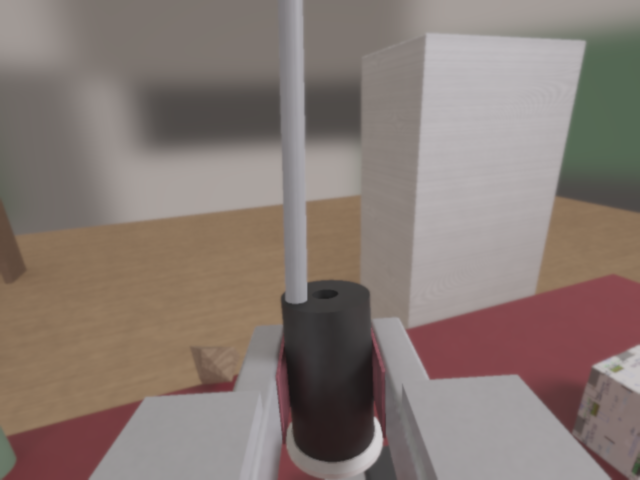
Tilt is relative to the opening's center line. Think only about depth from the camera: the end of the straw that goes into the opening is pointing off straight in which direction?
Toward the camera
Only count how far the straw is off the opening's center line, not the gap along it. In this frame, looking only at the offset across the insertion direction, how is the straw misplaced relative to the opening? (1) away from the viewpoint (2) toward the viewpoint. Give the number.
2
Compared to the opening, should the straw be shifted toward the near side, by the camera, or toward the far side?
Toward the far side, 2.4 mm.
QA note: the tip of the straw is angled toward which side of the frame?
Left
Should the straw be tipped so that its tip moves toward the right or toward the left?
Its tip should move toward the right.
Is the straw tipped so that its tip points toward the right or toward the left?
Its tip points toward the left.
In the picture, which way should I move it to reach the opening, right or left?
right
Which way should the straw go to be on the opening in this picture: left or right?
right
